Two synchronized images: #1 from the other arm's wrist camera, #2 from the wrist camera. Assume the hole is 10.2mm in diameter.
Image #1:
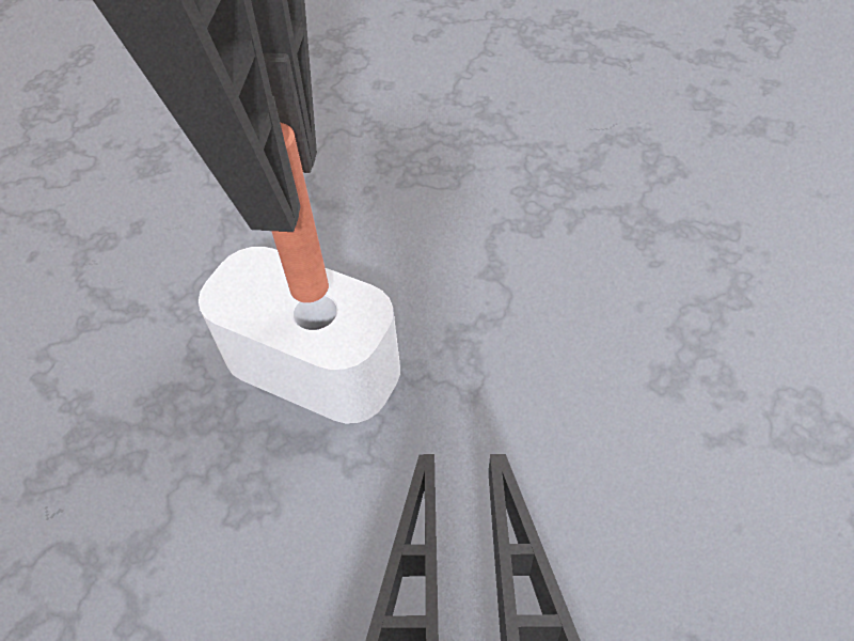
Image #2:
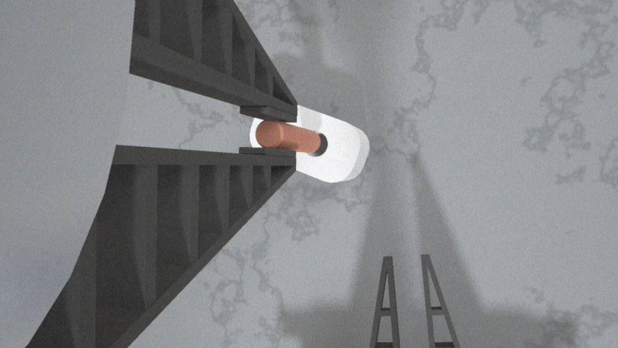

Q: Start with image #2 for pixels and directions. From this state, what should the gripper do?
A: It's lined up and straight, so guide it straight in.
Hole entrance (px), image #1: (314, 311)
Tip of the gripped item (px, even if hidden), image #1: (309, 289)
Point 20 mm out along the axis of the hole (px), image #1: (299, 255)
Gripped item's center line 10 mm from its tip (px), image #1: (301, 260)
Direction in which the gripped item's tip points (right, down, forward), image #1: [0.04, 0.58, 0.81]
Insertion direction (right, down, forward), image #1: [0.04, 0.58, 0.81]
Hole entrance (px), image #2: (315, 143)
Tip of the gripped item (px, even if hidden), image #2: (309, 141)
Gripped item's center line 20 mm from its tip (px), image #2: (294, 138)
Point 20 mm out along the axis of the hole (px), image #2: (300, 141)
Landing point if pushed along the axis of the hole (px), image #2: (315, 142)
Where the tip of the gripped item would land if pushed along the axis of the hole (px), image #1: (315, 309)
